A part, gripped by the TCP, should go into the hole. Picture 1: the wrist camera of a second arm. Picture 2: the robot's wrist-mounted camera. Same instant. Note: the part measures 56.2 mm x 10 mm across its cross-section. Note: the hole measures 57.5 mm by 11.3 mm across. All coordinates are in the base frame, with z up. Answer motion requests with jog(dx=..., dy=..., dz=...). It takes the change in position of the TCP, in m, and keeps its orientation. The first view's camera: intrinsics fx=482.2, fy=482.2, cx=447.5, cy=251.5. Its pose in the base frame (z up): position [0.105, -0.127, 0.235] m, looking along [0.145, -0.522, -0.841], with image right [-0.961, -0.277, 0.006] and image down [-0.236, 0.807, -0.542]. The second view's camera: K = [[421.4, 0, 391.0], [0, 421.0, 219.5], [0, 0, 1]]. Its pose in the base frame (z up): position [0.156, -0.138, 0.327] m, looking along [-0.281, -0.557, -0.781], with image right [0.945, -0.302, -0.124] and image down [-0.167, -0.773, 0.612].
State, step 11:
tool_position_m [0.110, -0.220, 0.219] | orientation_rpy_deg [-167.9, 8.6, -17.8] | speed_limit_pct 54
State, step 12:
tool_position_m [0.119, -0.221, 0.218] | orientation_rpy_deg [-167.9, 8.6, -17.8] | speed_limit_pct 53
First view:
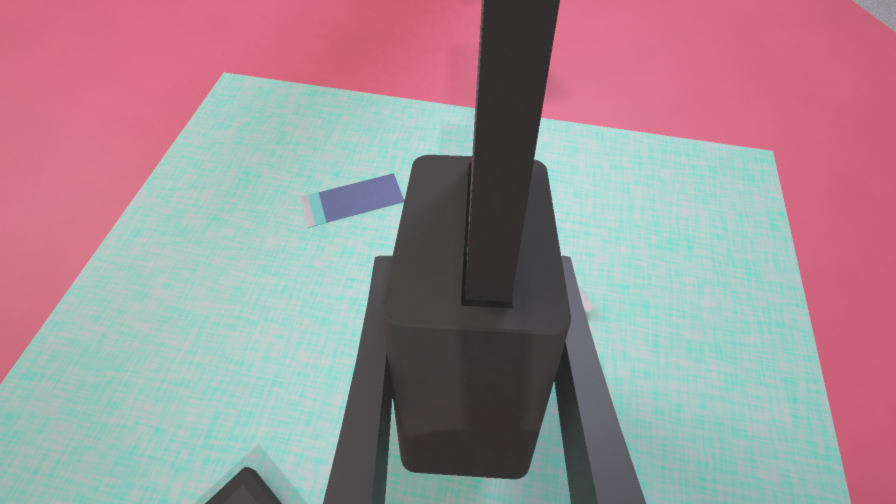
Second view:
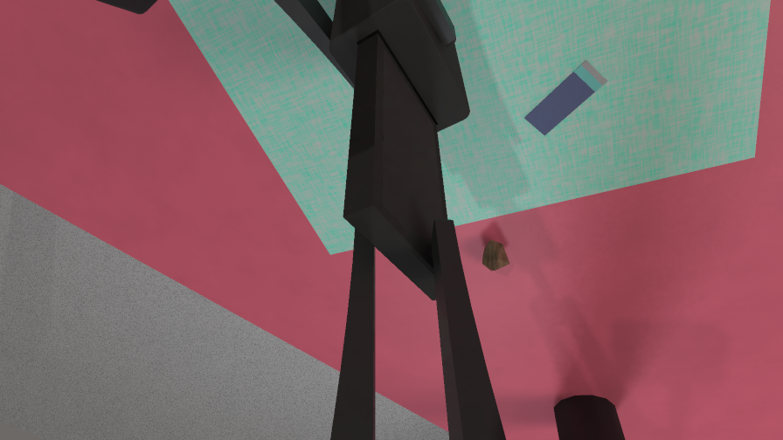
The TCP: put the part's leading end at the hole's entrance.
jog(dx=0.000, dy=0.000, dz=0.000)
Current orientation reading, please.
[-167.9, 8.6, -17.8]
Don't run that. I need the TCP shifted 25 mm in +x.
jog(dx=0.025, dy=0.000, dz=0.000)
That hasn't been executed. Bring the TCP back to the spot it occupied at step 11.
jog(dx=-0.009, dy=0.001, dz=0.001)
